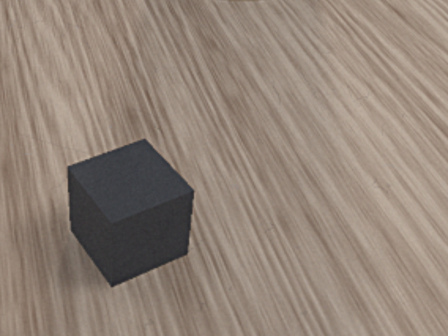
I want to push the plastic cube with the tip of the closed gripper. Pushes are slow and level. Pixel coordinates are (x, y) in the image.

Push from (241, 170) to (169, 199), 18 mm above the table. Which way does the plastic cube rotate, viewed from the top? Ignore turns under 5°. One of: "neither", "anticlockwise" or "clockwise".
clockwise
